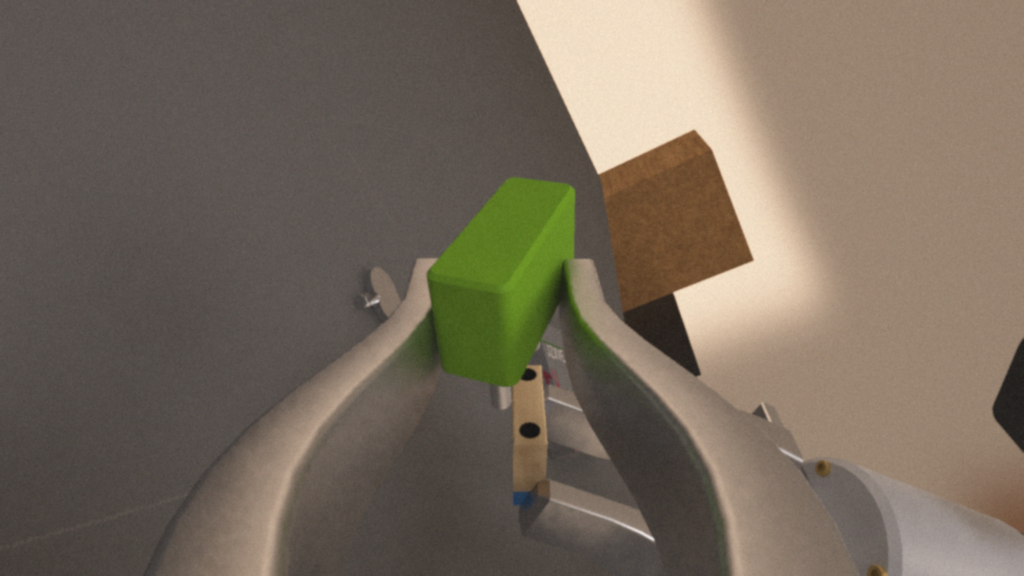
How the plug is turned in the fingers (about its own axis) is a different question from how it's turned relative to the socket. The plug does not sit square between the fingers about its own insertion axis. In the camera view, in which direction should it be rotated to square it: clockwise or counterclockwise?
Counterclockwise
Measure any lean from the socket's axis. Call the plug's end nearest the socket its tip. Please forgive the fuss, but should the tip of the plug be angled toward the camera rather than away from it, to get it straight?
Yes
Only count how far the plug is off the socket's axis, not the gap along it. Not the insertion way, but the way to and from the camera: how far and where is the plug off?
3.9 mm too close to the camera
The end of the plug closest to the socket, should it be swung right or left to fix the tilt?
It should be swung left.
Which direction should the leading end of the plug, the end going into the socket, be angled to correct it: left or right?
left
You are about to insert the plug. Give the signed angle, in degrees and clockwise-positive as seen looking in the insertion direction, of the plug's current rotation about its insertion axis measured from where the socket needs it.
+22°
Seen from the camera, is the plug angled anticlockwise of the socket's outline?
No
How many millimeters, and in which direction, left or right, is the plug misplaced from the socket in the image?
2.8 mm, left
